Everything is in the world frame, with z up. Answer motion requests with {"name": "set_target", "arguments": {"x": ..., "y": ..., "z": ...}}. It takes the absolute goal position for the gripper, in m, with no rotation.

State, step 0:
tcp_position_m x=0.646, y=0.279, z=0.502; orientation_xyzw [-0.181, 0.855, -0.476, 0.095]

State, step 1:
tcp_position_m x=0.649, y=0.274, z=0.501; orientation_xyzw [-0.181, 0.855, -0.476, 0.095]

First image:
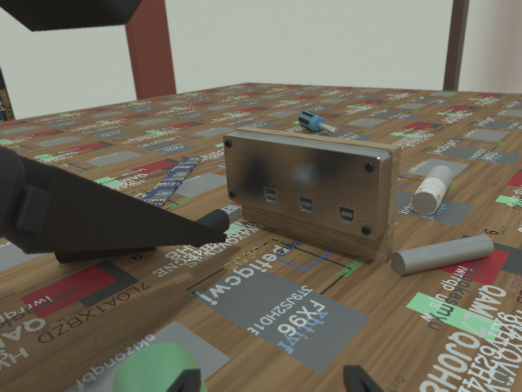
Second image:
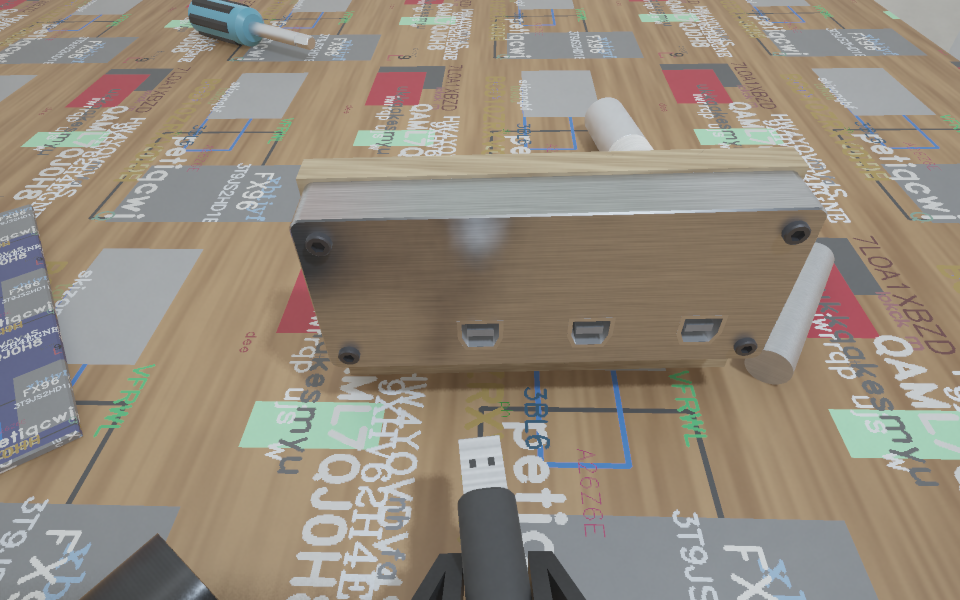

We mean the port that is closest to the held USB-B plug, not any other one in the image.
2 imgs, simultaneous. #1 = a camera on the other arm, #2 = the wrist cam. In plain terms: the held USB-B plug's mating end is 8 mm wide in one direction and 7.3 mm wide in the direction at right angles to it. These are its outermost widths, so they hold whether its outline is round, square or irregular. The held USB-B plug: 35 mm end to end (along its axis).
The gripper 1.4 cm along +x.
{"name": "set_target", "arguments": {"x": 0.663, "y": 0.274, "z": 0.501}}
